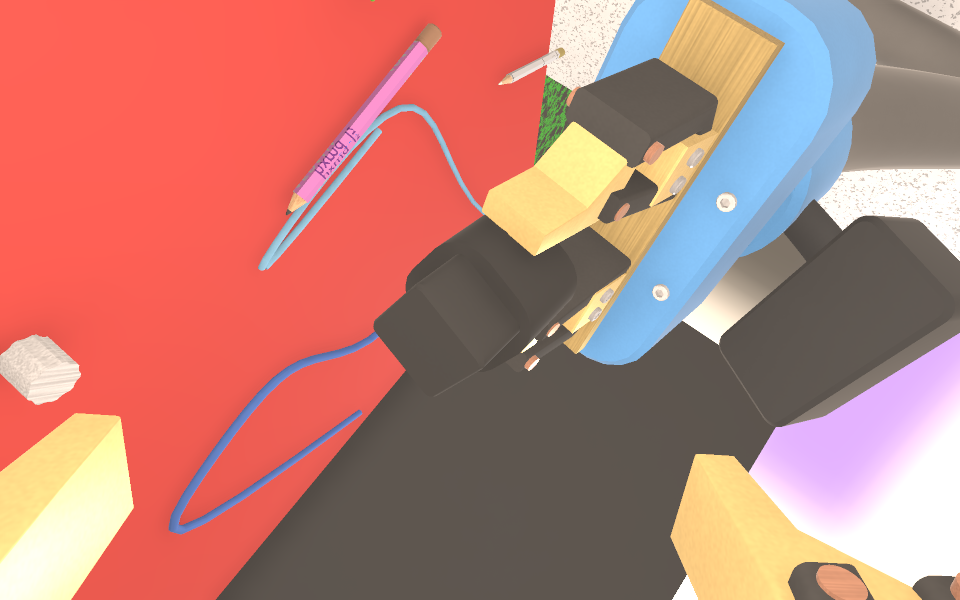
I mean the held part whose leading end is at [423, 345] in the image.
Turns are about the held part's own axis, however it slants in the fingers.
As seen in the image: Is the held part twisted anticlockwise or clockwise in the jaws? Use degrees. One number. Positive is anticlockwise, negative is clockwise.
-22
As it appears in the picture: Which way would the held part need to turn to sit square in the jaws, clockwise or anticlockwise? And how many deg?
anticlockwise, 22°
